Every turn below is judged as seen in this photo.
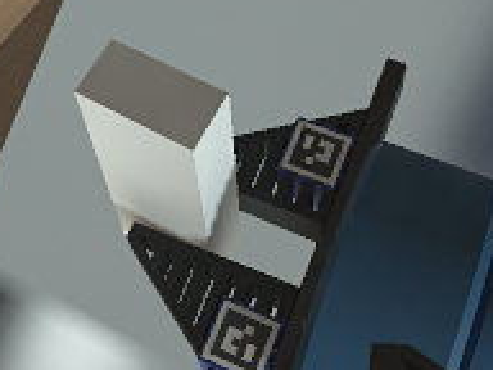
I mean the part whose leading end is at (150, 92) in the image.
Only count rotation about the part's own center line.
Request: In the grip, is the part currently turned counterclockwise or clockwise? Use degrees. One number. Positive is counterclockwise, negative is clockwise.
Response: -6

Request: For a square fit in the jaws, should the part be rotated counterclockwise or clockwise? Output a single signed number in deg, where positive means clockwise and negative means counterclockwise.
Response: -6
